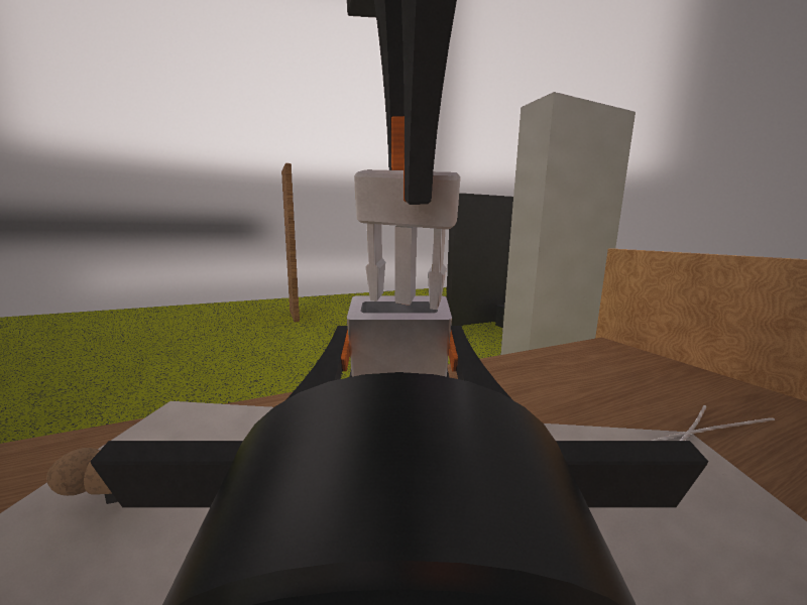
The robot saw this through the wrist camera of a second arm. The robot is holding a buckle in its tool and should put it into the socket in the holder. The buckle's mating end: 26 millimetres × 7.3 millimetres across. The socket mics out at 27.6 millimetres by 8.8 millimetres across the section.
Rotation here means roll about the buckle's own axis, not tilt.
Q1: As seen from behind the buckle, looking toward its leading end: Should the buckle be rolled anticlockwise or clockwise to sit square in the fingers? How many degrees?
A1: 28 degrees anticlockwise
